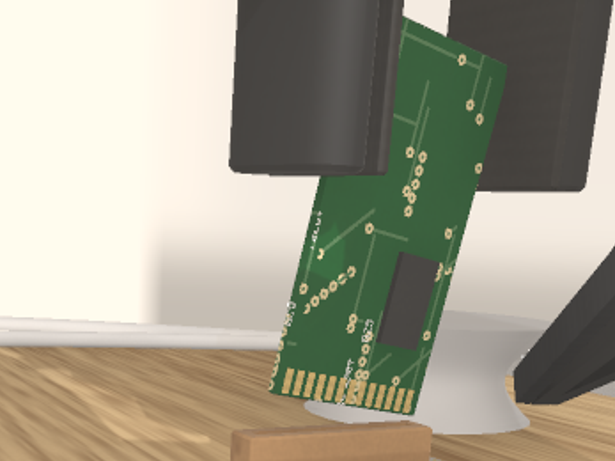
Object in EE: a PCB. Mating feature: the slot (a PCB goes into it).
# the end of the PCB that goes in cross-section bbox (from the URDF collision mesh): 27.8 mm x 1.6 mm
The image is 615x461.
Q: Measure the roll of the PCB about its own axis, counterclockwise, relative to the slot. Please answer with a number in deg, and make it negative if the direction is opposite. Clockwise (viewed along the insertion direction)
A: 6
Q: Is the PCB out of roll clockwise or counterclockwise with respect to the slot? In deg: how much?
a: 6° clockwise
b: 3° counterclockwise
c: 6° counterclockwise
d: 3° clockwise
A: c
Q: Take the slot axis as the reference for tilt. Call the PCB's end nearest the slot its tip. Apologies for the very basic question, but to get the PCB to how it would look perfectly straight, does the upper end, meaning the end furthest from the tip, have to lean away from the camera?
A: No
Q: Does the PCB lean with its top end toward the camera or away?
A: away
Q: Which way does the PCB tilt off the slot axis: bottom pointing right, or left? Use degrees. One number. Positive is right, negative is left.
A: -10
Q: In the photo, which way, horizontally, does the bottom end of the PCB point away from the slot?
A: Left
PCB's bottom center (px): [344, 404]
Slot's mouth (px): [335, 428]
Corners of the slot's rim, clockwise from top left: [250, 431], [405, 422], [414, 425], [257, 434]
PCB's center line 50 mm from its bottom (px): [435, 54]
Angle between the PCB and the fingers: 10°
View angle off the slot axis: 79°
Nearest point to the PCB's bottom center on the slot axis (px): [337, 402]
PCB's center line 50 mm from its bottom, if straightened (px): [372, 42]
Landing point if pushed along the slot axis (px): [342, 430]
